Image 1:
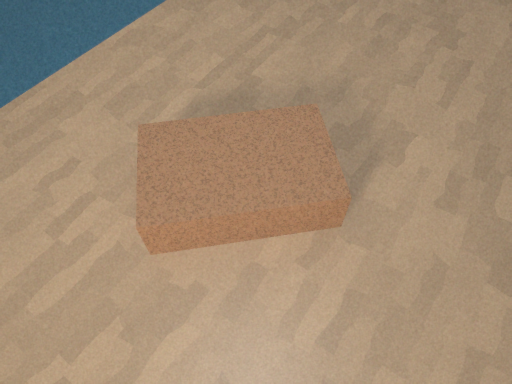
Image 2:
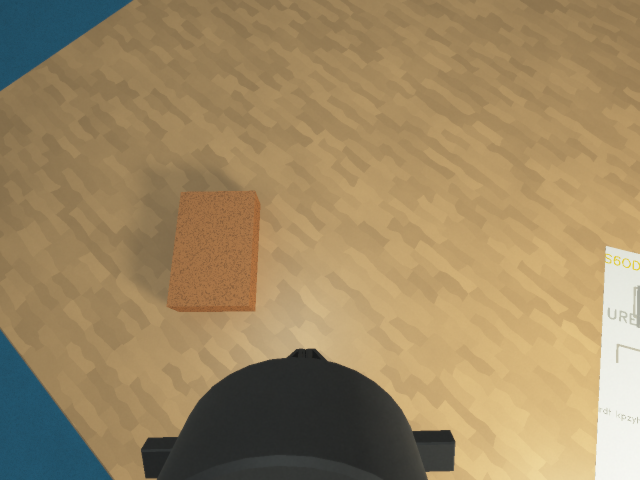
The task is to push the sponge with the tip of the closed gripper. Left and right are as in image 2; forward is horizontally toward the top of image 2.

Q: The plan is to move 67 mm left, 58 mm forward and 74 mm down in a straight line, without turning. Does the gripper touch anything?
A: No.
